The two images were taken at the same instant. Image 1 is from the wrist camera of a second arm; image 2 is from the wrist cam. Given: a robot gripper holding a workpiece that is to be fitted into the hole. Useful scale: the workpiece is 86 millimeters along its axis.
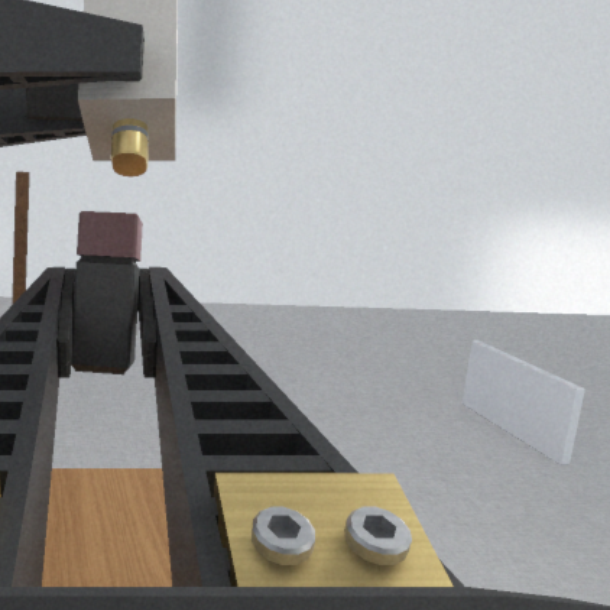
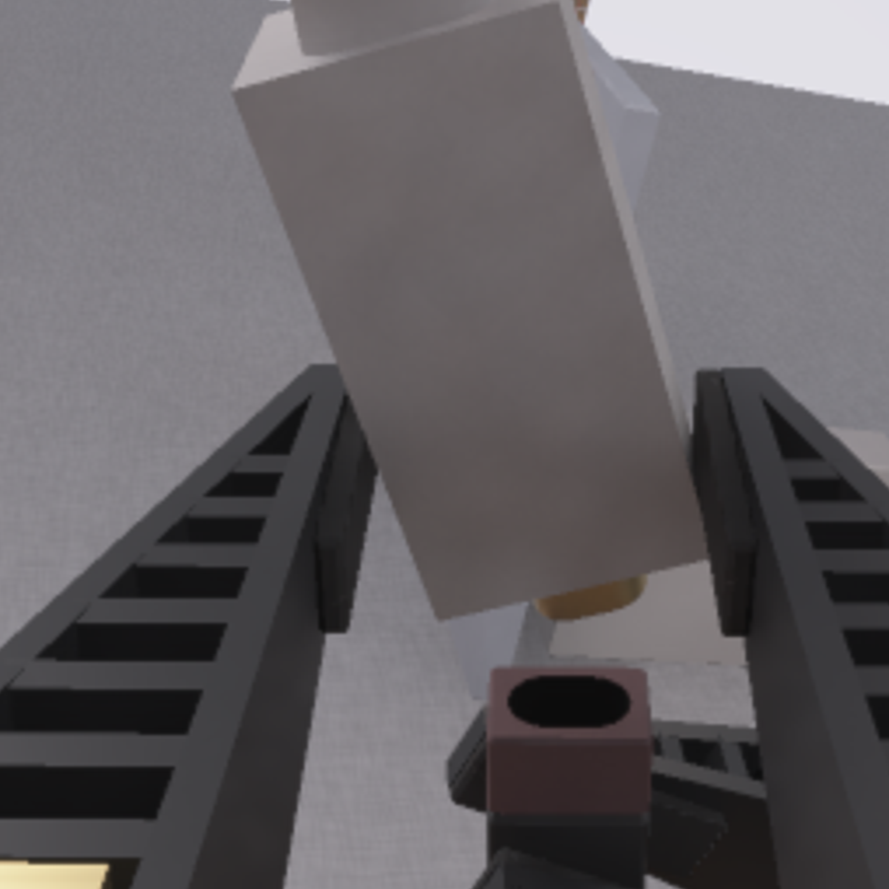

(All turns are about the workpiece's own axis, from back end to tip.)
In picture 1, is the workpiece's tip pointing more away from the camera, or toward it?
Toward
